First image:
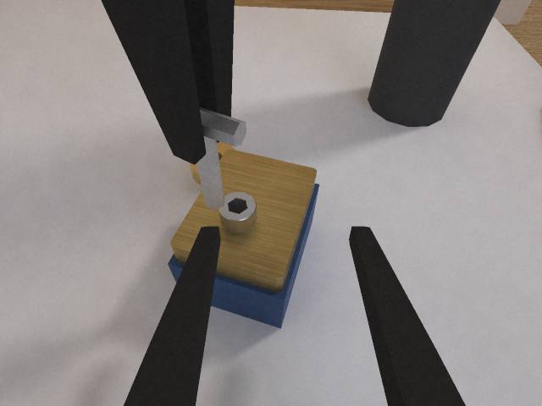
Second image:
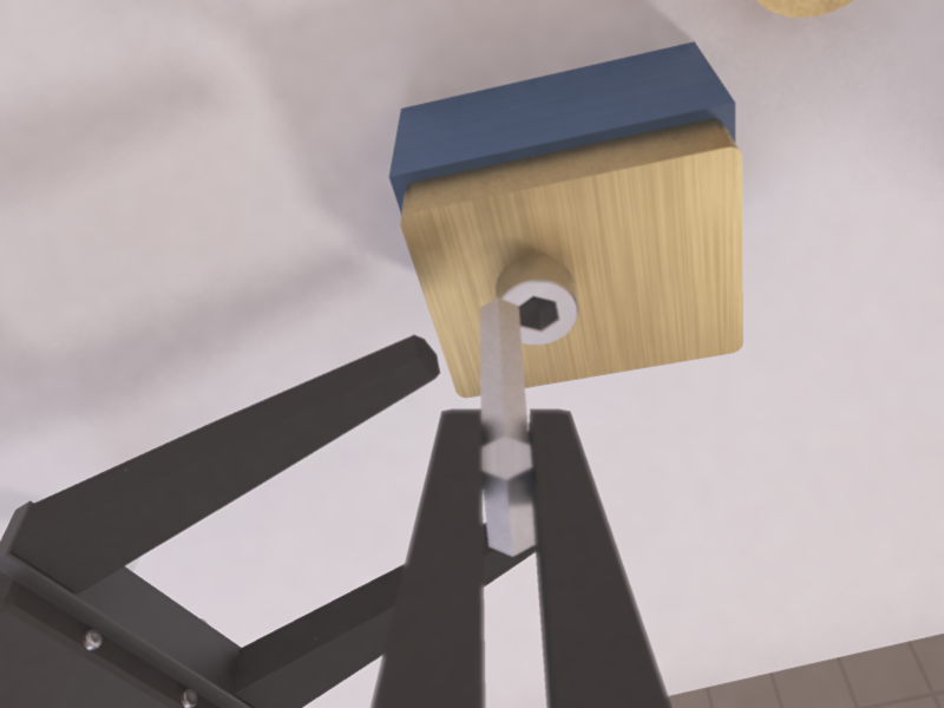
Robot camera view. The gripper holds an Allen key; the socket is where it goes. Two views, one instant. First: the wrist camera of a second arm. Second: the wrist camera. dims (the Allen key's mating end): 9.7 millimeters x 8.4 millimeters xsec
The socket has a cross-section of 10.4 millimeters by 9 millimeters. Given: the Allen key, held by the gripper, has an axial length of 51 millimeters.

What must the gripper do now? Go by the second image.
Turn the Allen key 8° anticlockwise, as seen from its back end. Shift the Allen key 8.4 mm to the right and 6.7 mm away from the viewer. Then guide it straight in.
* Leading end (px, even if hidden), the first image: (215, 203)
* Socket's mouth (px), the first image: (237, 205)
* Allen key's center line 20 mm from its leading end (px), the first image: (210, 172)
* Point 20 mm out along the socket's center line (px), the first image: (234, 177)
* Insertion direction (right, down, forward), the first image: [-0.02, 0.64, 0.77]
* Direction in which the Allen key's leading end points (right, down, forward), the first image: [-0.02, 0.64, 0.77]
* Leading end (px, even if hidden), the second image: (499, 314)
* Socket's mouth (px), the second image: (537, 314)
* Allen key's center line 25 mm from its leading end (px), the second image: (503, 392)
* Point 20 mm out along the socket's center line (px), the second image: (543, 371)
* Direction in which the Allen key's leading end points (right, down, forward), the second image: [0.00, -0.64, 0.77]
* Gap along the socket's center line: 7.5 mm
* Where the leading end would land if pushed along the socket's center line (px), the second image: (498, 293)
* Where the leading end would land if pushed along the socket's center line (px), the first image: (217, 212)
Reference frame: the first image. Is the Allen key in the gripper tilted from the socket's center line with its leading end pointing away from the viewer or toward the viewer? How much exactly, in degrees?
0°
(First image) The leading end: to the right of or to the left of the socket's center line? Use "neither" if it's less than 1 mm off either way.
Left
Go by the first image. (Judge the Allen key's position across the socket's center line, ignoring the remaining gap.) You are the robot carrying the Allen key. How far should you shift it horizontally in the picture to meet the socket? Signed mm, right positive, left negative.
+10.4 mm
